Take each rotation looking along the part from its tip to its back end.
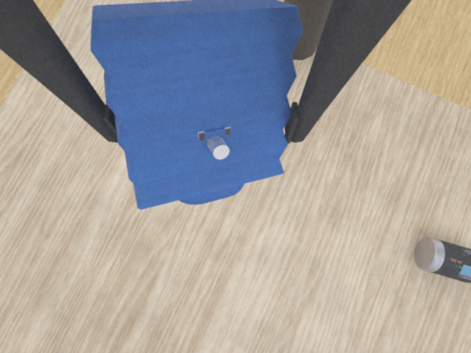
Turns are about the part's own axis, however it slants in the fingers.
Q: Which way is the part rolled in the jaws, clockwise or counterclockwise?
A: clockwise

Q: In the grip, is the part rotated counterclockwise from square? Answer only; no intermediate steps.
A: no
